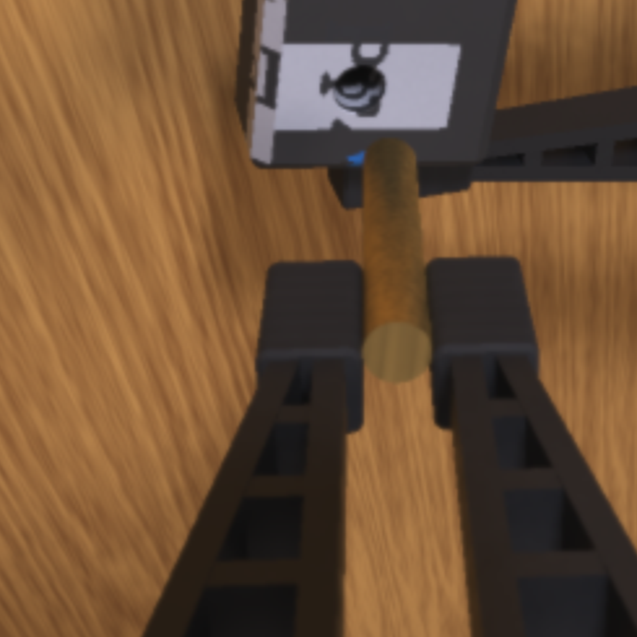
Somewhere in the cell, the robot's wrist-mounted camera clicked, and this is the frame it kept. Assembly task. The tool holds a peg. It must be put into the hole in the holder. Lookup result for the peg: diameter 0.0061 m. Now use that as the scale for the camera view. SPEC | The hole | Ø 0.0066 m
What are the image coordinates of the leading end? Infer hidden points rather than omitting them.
[389, 162]

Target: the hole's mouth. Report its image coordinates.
[359, 89]

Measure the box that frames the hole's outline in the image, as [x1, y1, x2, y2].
[333, 66, 385, 112]

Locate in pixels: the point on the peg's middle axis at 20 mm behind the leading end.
[392, 235]

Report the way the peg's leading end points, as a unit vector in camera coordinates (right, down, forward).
[-0.02, -0.43, 0.90]

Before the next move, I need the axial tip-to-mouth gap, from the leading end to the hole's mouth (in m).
0.0161 m

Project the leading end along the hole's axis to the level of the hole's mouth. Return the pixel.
[359, 89]

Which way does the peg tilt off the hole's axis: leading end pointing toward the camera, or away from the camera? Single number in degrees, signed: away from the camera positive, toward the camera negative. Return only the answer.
16

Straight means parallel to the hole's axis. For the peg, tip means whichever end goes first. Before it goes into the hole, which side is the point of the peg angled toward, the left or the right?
It's angled toward the right.

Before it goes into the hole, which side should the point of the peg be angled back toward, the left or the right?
It should be angled back toward the left.

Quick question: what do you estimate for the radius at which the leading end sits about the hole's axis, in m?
0.0000 m
